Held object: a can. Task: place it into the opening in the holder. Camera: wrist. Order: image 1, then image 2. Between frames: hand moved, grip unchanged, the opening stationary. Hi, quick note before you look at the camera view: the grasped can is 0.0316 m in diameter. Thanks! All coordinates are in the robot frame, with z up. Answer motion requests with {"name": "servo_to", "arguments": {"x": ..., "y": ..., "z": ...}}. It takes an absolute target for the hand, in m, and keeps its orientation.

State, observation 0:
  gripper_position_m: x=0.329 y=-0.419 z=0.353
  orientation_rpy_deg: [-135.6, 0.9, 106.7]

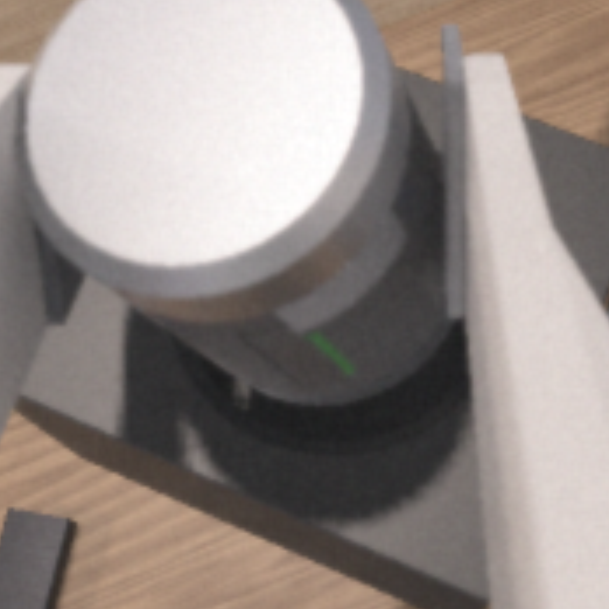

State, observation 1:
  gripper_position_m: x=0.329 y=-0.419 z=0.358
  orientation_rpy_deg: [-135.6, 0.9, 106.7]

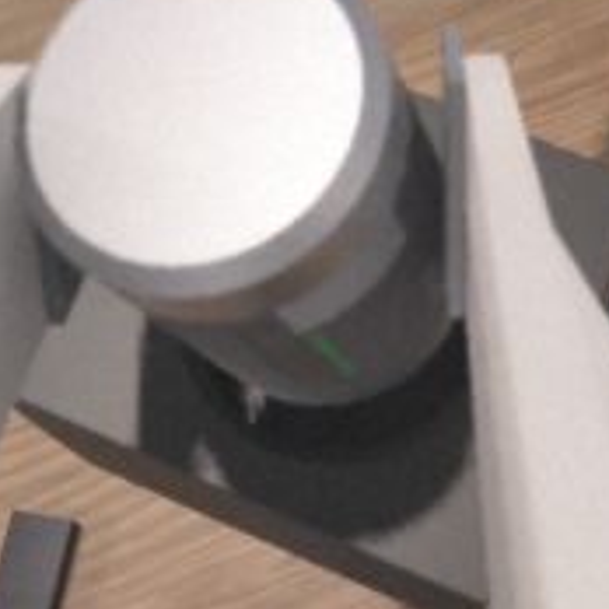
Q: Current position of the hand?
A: x=0.329 y=-0.419 z=0.358
